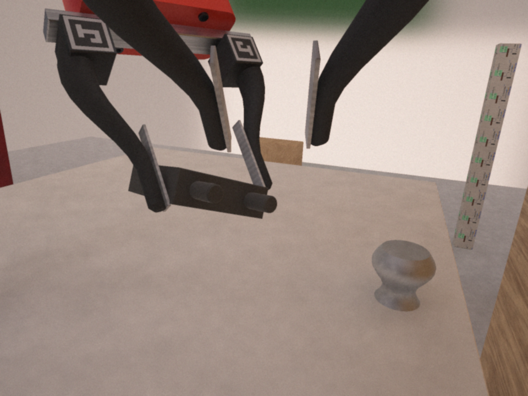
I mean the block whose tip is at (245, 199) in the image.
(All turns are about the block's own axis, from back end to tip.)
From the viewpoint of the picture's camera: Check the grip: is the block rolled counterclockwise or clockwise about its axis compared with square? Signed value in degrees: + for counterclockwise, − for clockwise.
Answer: -18
